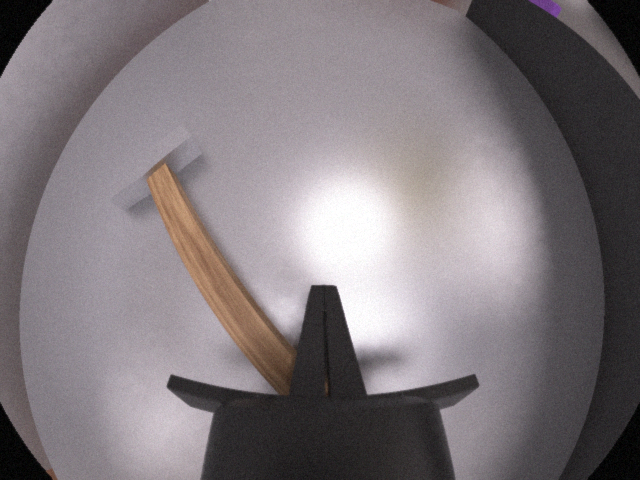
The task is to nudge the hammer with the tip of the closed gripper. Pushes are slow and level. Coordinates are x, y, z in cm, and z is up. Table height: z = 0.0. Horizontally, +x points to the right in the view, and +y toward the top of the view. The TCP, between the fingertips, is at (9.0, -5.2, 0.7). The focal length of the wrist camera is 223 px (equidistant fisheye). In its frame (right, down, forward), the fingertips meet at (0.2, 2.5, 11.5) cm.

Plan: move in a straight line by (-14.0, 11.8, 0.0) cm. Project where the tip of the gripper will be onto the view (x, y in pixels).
(160, 136)

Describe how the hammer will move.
It slides, and turns counterclockwise by about 45° (seen from above).
